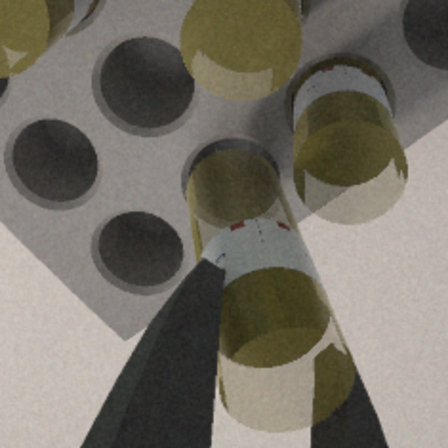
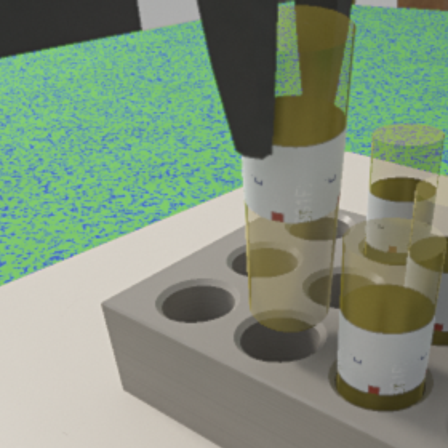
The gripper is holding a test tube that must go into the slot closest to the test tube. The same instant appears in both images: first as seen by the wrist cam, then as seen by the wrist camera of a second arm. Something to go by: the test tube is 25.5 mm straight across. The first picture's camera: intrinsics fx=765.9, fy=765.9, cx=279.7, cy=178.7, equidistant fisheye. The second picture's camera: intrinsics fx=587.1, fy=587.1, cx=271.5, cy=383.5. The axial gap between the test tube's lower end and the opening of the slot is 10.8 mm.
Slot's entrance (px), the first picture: (234, 183)
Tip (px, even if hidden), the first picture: (232, 190)
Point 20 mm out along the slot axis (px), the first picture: (228, 216)
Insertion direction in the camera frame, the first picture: [0.02, -0.43, 0.90]
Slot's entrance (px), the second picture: (280, 334)
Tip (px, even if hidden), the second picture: (289, 305)
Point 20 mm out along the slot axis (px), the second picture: (278, 280)
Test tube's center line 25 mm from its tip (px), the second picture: (290, 241)
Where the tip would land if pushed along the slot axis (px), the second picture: (289, 333)
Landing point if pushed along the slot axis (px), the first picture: (235, 173)
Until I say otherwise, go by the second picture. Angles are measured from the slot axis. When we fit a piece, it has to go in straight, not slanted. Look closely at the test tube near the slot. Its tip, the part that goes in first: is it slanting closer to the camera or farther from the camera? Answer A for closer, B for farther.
B
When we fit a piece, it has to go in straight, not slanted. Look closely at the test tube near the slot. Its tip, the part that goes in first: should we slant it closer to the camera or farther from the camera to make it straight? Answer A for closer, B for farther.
A
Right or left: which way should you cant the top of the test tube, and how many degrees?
Left, 2 degrees
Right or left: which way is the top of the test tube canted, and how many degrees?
Right, 2 degrees
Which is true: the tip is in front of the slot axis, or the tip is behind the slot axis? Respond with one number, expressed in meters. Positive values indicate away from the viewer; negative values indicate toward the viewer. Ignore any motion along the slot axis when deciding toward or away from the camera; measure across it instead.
0.000
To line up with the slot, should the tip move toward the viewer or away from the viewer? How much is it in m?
0.000 m
